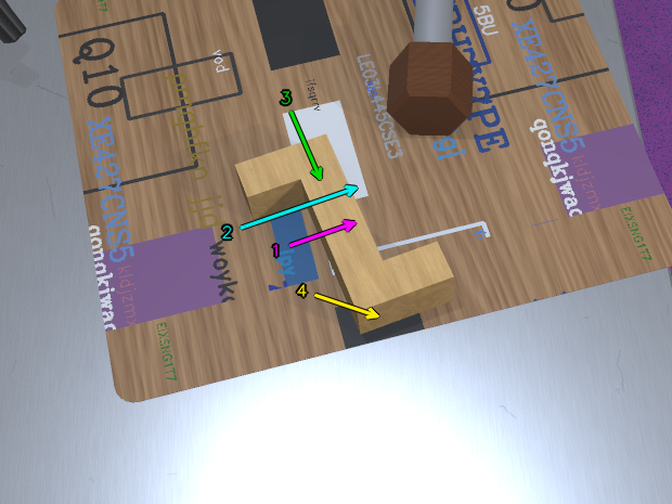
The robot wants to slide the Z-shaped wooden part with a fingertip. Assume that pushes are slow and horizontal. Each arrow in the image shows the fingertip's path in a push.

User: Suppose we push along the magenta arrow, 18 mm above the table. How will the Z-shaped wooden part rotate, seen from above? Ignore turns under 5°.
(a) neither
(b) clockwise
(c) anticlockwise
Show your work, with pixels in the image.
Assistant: The push goes from (290, 245) to (353, 223).
In the image, it goes mostly right.
The center of mass is at (342, 231).
The push's line passes through the center of mass.
Pushing right, through the center of mass, slides it with almost no turn.
Answer: a
